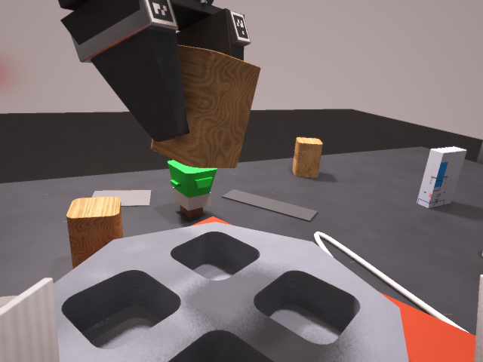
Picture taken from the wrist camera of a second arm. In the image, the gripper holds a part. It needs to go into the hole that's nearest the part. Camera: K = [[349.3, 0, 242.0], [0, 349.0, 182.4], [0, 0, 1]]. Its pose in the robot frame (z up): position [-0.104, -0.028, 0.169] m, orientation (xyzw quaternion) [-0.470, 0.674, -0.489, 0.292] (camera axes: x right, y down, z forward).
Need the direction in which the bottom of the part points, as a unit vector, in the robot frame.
[-0.03, 0.20, -0.98]
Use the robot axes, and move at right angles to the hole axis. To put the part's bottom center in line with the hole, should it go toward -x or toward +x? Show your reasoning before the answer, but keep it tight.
Move to the right ≈ 13.4 mm, along [-0.31, -0.95, 0.00]
Move further from the camera ≈ -1.2 mm, along [0.95, -0.31, 0.00]
x: 13.4 × -0.31 + -1.2 × 0.95 = -5.3 mm
=> -x
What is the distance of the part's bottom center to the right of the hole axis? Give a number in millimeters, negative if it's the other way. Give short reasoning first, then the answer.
Bottom at (194, 157), hole at (215, 253)
Gap along the axis ≈ 56.7 mm
Pushed straight in, it lands at (192, 251)
Its miss has a component of 23.3 px to the left
Scale that way ≈ 1.73 px/mm
Offset = 23.3 / 1.73 = 13.5 mm
=> -13.5
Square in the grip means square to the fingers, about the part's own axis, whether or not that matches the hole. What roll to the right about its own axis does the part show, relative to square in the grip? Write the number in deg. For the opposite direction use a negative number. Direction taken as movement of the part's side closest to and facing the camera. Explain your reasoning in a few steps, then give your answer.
Across its bottom, its midline runs from (165, 156) to (218, 158)
Square in the fingers, that would run from (174, 160) to (211, 155)
So it's rolled about 18° to the left
=> -18
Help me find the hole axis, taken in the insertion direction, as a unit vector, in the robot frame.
[0.00, 0.00, -1.00]
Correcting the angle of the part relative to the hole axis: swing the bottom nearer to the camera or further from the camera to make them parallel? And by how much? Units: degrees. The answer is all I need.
5° further
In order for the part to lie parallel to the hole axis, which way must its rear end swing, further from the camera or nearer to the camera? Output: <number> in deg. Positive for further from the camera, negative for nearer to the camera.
-5
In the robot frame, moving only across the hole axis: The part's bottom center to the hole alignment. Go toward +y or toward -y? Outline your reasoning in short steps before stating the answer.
Move to the right ≈ 13.4 mm, along [-0.31, -0.95, 0.00]
Move further from the camera ≈ -1.2 mm, along [0.95, -0.31, 0.00]
y: 13.4 × -0.95 + -1.2 × -0.31 = -12.4 mm
=> -y
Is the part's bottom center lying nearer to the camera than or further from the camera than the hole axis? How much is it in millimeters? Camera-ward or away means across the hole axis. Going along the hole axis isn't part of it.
1.2 mm further
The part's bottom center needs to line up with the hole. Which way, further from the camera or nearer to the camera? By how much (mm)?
1.2 mm nearer
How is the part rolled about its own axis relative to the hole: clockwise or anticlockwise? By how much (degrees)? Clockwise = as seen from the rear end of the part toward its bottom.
4° clockwise
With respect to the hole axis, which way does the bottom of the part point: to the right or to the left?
left
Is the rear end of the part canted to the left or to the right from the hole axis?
right
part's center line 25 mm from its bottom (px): (204, 110)
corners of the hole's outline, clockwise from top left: (163, 252), (214, 228), (266, 253), (217, 285)
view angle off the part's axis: 78°
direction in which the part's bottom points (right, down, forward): [-0.24, 0.94, 0.24]
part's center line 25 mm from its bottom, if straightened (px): (195, 109)
